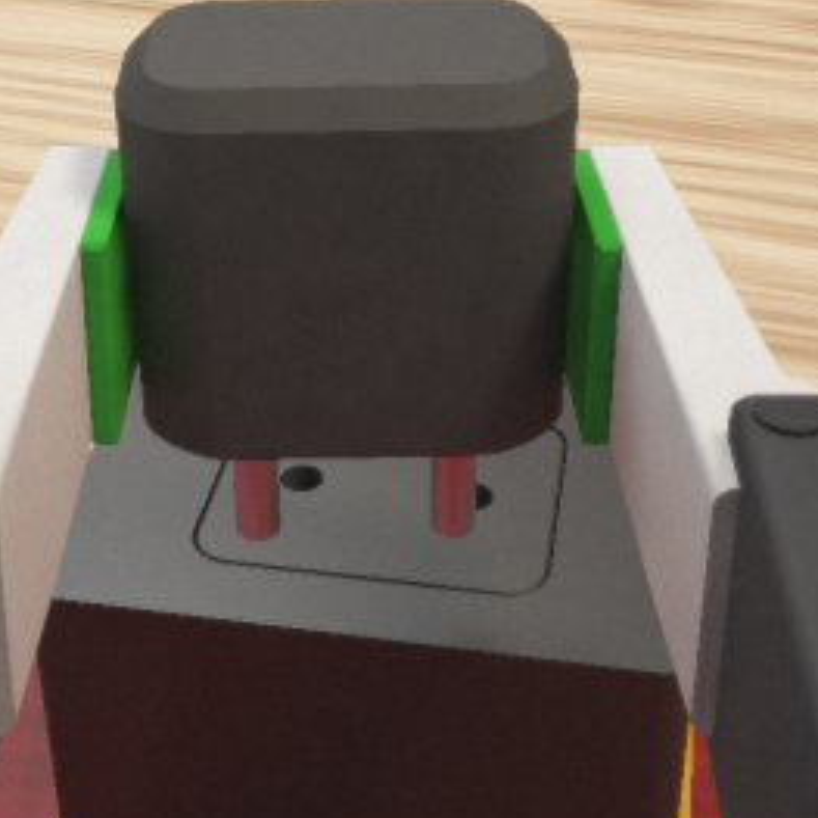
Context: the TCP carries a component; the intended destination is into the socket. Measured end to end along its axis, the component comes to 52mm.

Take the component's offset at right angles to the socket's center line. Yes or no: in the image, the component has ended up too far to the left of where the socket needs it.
Yes
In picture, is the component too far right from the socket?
No
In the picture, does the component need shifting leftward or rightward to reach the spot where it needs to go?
It needs shifting rightward.
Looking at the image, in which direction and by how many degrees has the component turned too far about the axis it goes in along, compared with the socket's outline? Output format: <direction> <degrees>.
counterclockwise 11.2
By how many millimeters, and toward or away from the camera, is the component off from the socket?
18.4 mm toward the camera.
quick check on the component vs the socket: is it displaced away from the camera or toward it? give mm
toward the camera, 18.4 mm
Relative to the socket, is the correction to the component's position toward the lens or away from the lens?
Away from the lens
